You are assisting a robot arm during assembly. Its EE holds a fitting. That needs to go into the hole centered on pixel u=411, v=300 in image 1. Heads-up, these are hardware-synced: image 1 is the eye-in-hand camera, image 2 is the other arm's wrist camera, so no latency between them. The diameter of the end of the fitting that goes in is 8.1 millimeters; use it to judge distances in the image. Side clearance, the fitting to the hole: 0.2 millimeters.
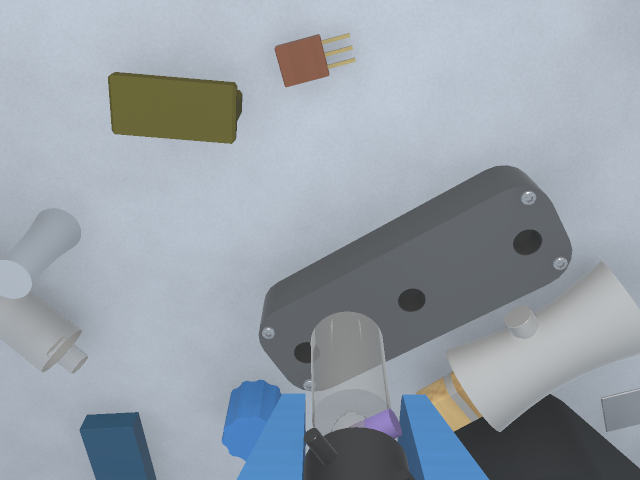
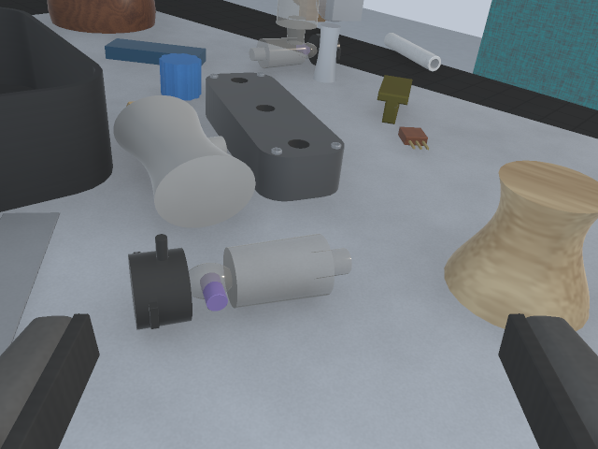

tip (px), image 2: (295, 42)
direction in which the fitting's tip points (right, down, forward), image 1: [0.00, -0.44, 0.90]
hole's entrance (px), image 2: (265, 108)
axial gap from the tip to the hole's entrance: 25 mm

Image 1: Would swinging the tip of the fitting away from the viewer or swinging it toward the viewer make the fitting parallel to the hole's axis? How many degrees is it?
0.0 degrees

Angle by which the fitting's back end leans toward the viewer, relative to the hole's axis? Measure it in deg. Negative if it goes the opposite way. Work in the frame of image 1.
0.0
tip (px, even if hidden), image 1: (345, 324)
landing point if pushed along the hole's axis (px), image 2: (290, 94)
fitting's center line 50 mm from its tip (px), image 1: (355, 470)
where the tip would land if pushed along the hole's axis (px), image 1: (342, 278)
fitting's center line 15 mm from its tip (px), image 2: (298, 8)

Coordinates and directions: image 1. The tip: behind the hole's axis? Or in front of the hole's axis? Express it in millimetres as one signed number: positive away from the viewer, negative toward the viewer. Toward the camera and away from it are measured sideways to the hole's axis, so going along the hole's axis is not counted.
-12

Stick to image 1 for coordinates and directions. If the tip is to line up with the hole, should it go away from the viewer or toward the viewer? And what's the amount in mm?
away, 12 mm
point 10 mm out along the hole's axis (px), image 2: (266, 86)
